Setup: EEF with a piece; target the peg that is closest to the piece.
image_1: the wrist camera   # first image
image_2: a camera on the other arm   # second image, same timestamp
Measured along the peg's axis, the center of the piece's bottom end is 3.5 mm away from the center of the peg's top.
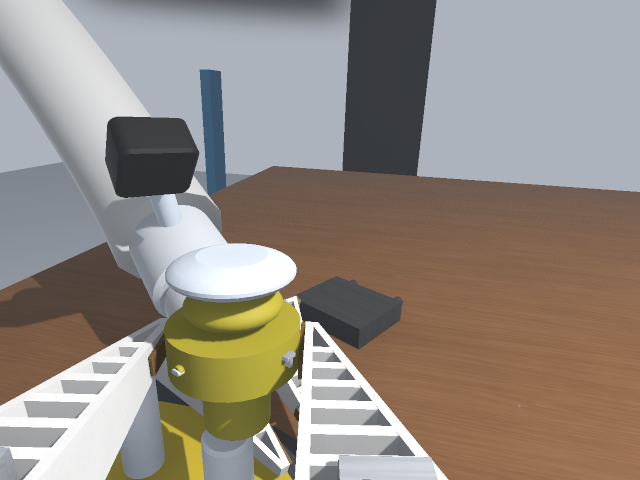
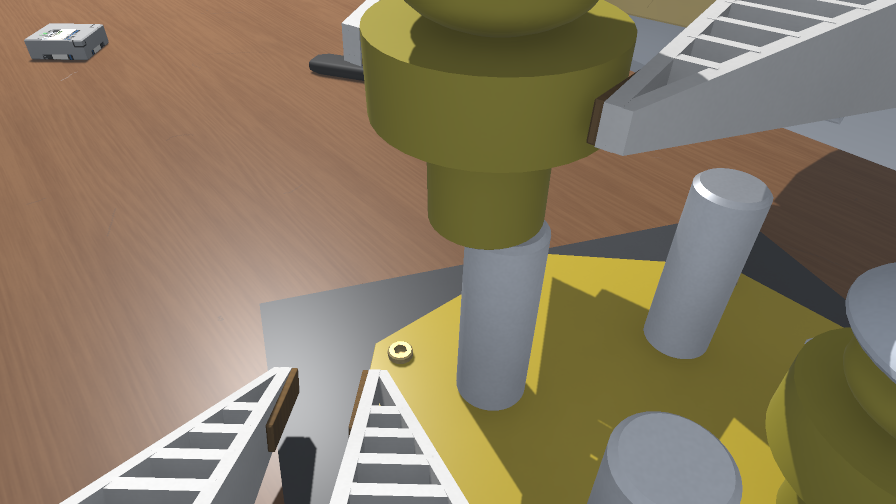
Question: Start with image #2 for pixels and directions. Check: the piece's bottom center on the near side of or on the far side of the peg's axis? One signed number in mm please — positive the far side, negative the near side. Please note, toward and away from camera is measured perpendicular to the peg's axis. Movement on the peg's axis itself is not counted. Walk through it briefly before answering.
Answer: Image #2: bottom at [485, 213], peg at [508, 224]
Image #1: bottom at [237, 416], peg at [227, 433]
Let g be the gap along the axis, d the offset away from image #2's camera, and s the offset to the right in image #2
s ≈ -4.6 mm
In image #2 it looks 1.5 mm out along the axis: 0.82 g + 0.57 d + 0.01 s = 1.5
In image #1 it looks 4.8 mm out along the axis: 0.71 g - 0.68 d - 0.19 s = 4.8
Solving: g = 3.4 mm, d = -2.2 mm
So: -2.2

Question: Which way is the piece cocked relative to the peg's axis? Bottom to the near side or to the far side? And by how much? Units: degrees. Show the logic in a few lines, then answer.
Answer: If it were straight, the piece would be seen about 56° from end-on
It's seen about 54° from end-on
Its top leans 56 - 54 = 2° to the near side, so its bottom points to the far side
So: Far side, 2 degrees

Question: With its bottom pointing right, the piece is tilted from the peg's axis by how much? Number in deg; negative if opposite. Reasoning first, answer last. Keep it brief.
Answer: Bottom at [485, 213]
30 mm back along its center line: [494, 60]
If it were straight, that would be at [499, 58]
The difference has a component of 4.1 px left
At about 6.32 px/mm, that's 4.1 / 6.32 = 0.6 mm
Its top leans asin(0.6 / 30) = 1° that way, so its bottom points right
So: 1

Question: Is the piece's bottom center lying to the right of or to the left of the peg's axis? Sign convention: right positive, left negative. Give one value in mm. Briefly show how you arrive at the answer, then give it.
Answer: Bottom at [485, 213], peg at [508, 224]
Gap along the axis ≈ 3.5 mm
Pushed straight on, it lands at [484, 228]
Its miss has a component of 23.8 px left
Scale that way ≈ 5.13 px/mm
Offset = 23.8 / 5.13 = 4.6 mm
So: -4.6
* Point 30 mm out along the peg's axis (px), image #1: [222, 357]
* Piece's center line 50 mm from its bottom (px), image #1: [233, 279]
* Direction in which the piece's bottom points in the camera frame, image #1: [-0.03, 0.95, 0.30]
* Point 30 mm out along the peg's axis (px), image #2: [526, 76]
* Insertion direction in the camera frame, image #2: [-0.03, 0.78, 0.62]
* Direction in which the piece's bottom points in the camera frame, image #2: [-0.01, 0.76, 0.65]
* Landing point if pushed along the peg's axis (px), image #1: [238, 424]

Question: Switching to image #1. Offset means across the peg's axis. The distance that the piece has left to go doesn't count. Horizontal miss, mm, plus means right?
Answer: 3.8 mm
